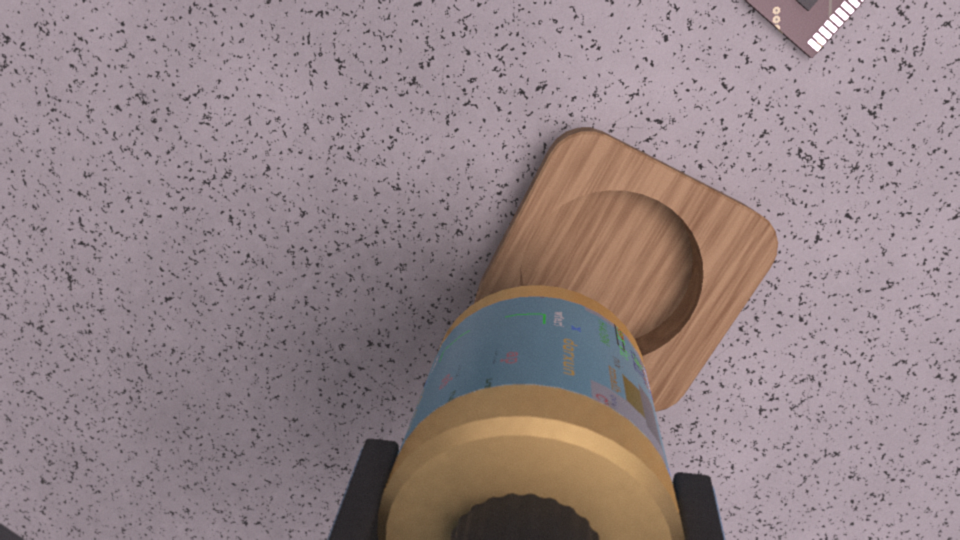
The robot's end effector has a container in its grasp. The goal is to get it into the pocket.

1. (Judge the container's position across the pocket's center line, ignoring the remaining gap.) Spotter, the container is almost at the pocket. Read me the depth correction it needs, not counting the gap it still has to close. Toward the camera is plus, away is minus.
+9 mm

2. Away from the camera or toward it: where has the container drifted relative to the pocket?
Away from it

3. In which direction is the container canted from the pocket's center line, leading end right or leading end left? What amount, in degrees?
right, 3°

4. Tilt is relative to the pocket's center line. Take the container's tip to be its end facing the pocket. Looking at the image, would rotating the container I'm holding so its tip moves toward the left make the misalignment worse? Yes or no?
No

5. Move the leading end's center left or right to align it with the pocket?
right

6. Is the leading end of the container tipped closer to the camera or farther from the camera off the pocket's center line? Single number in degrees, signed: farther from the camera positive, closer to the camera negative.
-3

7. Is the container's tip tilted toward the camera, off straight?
Yes.

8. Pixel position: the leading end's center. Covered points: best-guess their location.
(538, 377)

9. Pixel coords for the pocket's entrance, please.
(610, 279)

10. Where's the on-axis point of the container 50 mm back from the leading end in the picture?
(528, 525)

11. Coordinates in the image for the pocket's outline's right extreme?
(703, 265)

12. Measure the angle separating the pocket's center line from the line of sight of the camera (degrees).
19°

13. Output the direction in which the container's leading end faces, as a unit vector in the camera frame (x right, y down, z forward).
[0.12, -0.36, 0.93]

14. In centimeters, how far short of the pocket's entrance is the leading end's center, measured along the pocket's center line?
4.0 cm

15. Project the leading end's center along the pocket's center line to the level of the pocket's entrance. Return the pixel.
(538, 318)
